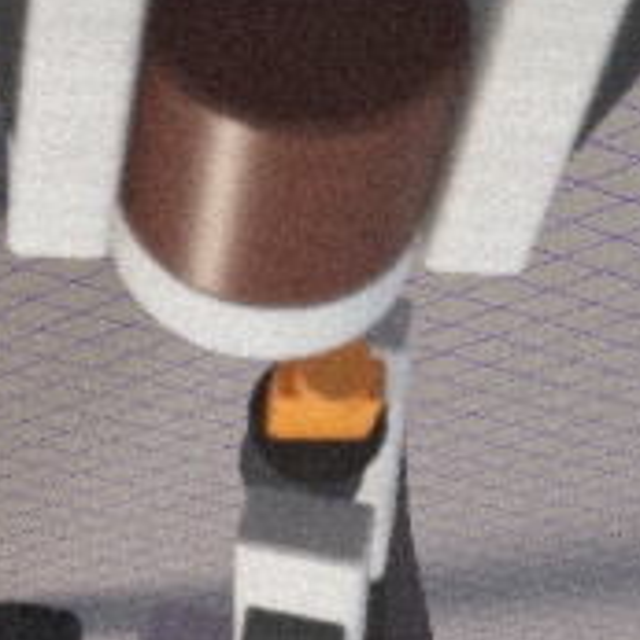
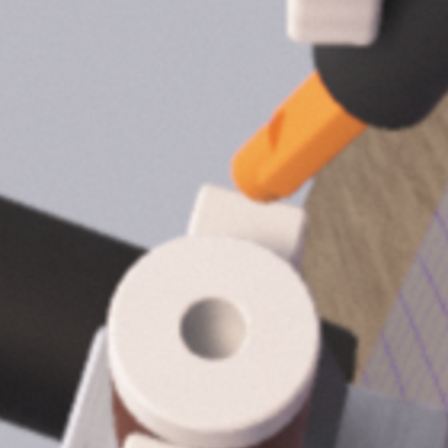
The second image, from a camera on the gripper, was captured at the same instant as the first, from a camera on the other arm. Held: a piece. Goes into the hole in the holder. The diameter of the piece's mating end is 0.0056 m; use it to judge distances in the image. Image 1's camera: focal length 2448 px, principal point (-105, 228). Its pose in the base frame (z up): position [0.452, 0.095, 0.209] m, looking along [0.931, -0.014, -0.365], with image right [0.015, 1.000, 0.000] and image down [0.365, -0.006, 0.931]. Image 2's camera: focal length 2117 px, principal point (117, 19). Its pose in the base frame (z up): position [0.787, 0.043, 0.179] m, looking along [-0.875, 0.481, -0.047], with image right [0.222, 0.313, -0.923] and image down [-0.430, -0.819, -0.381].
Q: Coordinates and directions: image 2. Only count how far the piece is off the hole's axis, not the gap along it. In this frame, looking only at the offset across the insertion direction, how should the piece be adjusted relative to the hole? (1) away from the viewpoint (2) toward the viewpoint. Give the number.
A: 2
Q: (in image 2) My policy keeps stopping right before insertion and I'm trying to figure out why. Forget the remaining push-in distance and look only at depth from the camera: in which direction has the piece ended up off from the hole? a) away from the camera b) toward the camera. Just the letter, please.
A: a
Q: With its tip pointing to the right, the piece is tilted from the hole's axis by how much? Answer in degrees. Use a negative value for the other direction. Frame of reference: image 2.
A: -22
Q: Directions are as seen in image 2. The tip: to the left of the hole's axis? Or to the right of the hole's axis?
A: right
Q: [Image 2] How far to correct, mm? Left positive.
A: 3.0 mm
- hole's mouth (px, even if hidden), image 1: (259, 237)
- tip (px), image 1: (336, 365)
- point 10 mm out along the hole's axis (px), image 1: (243, 320)
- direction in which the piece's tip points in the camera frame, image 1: [-0.11, -0.25, -0.96]
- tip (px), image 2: (259, 175)
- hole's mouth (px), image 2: (214, 327)
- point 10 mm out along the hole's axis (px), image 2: (216, 284)
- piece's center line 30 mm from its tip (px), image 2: (423, 20)
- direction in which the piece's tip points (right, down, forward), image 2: [-0.36, 0.45, 0.81]
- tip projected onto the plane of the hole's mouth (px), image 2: (251, 260)
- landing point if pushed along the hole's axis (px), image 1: (371, 220)
